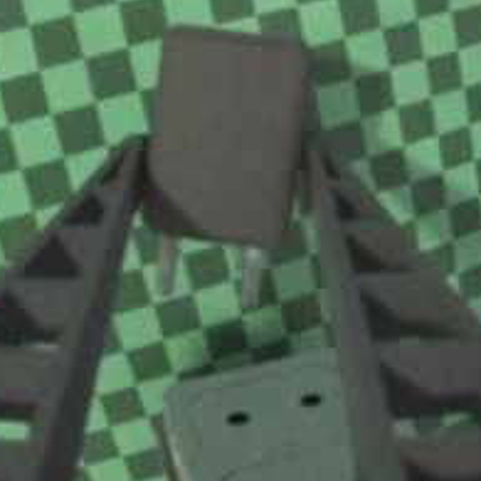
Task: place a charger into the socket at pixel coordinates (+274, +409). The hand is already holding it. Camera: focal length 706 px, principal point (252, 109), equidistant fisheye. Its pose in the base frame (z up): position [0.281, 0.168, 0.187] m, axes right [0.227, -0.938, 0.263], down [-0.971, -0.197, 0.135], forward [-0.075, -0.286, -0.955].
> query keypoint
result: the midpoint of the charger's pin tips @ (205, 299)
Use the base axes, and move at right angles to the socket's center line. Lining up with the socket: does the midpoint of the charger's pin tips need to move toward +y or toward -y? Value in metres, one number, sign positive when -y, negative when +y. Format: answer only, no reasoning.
+0.0121
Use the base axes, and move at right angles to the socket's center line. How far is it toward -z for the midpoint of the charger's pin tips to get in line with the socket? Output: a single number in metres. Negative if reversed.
+0.0004
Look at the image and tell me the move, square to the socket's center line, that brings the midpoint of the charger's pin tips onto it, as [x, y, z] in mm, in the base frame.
[4.5, -12.1, -0.4]
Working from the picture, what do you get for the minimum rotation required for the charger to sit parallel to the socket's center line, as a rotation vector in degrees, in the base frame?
[0, 0, 15]
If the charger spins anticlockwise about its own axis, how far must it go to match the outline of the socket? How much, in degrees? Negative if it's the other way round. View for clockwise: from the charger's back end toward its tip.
+15
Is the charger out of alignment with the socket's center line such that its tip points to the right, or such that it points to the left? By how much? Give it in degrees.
Left, 15 degrees
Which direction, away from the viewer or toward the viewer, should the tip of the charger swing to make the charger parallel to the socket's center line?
Away
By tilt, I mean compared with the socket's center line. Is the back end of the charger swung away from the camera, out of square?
Yes
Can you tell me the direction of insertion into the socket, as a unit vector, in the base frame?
[-0.94, -0.35, 0.00]
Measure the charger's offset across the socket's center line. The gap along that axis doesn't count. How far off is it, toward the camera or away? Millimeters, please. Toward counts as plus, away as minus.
+2.7 mm
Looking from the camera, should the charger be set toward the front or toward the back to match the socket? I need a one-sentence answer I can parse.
It should be set toward the back.
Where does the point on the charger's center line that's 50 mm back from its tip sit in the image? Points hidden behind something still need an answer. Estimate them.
(234, 79)
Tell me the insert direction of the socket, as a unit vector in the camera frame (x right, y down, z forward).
[0.12, 0.98, 0.17]
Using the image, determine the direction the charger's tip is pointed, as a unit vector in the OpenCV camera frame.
[-0.14, 0.98, 0.11]
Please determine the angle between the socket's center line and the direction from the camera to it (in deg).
56 degrees
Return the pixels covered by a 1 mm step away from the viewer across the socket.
2.2
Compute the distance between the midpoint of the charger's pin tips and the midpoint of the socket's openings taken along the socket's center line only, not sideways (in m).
0.0344 m
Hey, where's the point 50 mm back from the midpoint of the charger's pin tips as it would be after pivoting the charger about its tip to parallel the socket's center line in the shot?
(173, 80)
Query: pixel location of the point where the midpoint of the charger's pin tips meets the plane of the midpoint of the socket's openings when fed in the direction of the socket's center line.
(225, 422)
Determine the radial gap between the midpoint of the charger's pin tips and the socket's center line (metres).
0.0129 m
